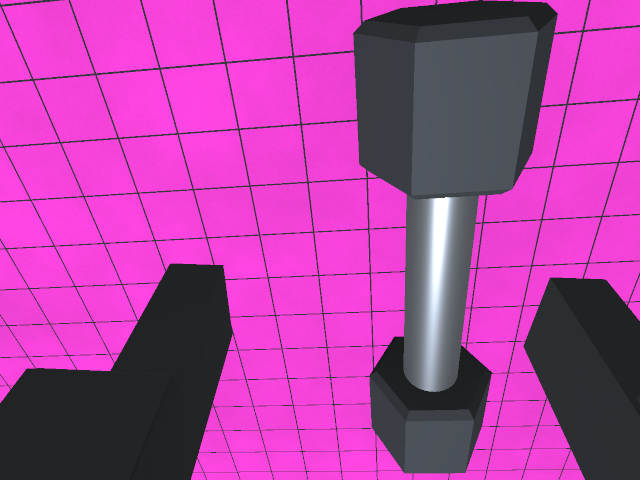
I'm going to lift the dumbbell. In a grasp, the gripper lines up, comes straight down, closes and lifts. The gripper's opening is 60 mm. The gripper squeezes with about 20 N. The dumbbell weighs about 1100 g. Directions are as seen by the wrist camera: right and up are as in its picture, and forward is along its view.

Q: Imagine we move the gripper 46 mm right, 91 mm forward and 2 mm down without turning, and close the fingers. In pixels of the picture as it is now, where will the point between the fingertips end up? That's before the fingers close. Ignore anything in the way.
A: (463, 277)

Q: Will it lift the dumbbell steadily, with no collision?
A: Yes
